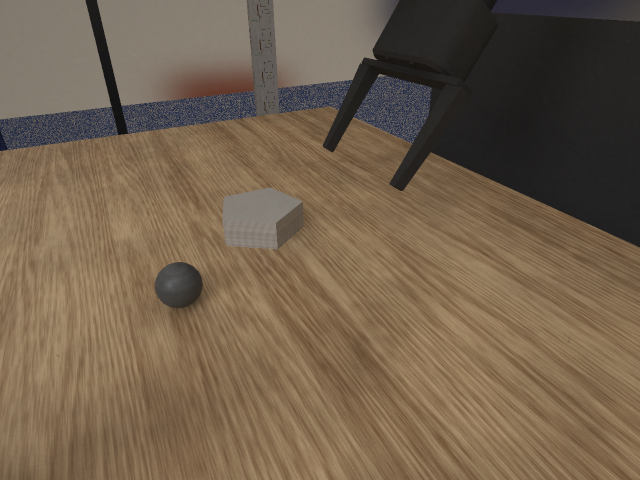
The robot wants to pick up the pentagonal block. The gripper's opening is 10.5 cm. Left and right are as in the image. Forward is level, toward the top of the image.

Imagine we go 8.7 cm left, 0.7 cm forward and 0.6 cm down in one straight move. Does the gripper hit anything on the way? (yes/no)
no
